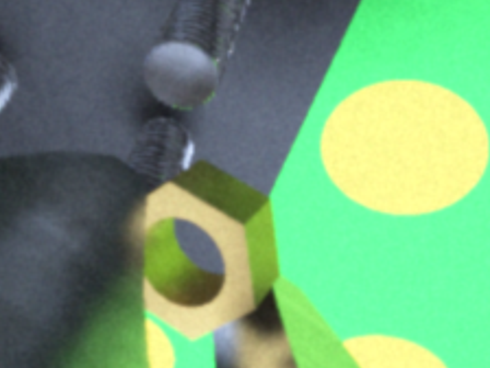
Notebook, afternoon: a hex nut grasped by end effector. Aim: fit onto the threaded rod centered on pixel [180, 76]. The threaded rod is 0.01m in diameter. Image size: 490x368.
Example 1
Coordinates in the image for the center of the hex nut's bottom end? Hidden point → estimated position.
(213, 232)
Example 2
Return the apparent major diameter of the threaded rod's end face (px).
77 px
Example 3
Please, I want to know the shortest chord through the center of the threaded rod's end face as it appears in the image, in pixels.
65 px
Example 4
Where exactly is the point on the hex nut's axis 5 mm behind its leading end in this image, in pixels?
(195, 249)
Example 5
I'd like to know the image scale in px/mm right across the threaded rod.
8.1
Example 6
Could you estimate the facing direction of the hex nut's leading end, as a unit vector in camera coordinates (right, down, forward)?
[0.44, -0.22, 0.87]
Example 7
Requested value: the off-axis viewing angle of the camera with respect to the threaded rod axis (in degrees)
32.2°
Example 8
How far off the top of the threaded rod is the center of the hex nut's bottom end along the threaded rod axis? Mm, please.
11.8 mm
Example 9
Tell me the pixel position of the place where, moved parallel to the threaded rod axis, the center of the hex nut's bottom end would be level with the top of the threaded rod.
(229, 173)
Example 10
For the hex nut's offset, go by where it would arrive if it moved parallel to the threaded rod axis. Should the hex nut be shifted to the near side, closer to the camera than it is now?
Yes
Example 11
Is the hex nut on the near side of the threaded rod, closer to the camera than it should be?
No
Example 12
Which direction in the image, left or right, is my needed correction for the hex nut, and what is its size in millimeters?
Left, 10.1 mm
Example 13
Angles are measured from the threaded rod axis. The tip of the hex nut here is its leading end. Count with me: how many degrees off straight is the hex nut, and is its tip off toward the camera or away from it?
10.1 degrees, away from the camera.
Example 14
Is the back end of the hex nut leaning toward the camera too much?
Yes
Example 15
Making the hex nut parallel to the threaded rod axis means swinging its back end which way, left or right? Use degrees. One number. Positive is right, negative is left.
17.4
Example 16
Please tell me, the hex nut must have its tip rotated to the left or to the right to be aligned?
To the left.
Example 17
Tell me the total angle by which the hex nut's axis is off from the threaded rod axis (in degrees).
20.0°
